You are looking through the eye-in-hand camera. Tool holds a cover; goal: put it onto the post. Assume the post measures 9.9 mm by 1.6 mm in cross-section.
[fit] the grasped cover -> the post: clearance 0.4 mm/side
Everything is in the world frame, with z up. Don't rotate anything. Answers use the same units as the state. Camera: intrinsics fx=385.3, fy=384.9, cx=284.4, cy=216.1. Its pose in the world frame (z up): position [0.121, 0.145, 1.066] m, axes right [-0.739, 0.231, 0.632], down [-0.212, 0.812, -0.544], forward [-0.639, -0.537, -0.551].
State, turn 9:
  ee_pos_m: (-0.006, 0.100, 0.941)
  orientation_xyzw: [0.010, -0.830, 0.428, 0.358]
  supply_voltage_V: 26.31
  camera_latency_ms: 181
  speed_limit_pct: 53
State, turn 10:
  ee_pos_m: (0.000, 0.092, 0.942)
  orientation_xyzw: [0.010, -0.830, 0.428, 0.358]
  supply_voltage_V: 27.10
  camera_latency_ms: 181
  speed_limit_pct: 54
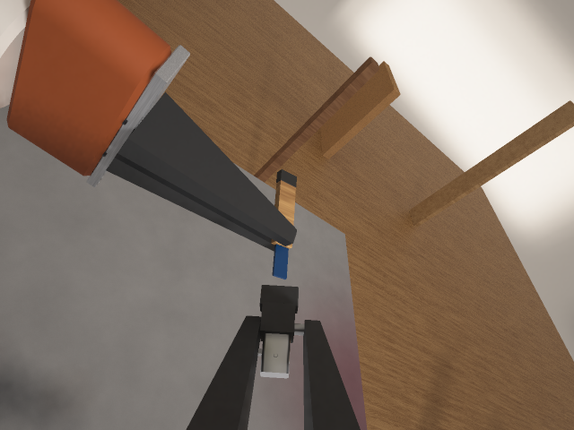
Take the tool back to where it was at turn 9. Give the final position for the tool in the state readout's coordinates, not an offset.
(-0.006, 0.100, 0.941)
